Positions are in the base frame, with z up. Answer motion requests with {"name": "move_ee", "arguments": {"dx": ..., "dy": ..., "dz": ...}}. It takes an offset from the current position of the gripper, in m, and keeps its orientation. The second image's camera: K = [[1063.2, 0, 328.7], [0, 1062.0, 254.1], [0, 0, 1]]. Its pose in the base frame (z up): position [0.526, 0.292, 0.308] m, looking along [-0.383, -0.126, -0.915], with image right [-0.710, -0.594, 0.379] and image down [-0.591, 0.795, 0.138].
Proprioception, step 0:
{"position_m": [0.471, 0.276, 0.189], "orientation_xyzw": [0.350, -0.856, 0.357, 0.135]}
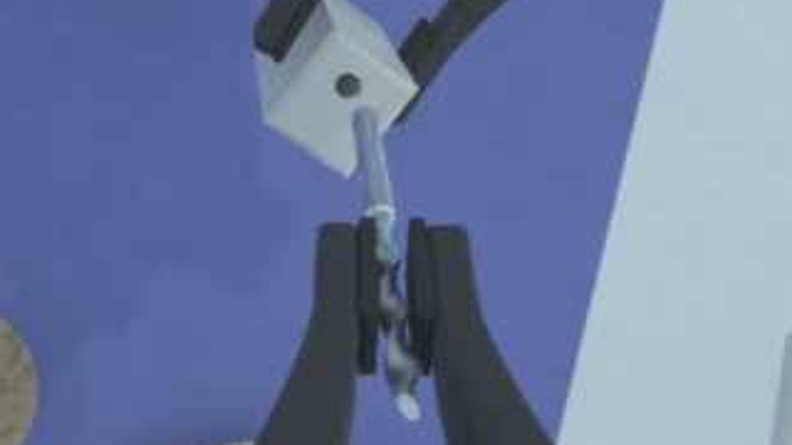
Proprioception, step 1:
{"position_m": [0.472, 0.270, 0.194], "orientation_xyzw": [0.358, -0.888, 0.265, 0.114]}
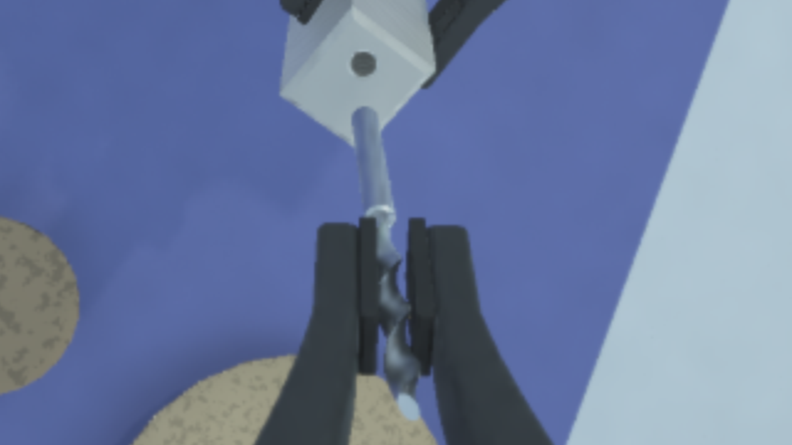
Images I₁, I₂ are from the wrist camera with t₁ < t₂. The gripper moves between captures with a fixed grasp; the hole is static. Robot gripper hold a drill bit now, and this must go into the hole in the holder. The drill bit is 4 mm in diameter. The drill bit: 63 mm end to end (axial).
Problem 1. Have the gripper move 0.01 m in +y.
{"name": "move_ee", "arguments": {"dx": 0.000, "dy": 0.010, "dz": 0.000}}

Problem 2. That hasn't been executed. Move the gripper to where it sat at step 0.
{"name": "move_ee", "arguments": {"dx": -0.001, "dy": 0.006, "dz": -0.005}}

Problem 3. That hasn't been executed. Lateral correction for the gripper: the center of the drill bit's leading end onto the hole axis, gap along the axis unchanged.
{"name": "move_ee", "arguments": {"dx": -0.001, "dy": 0.001, "dz": -0.001}}
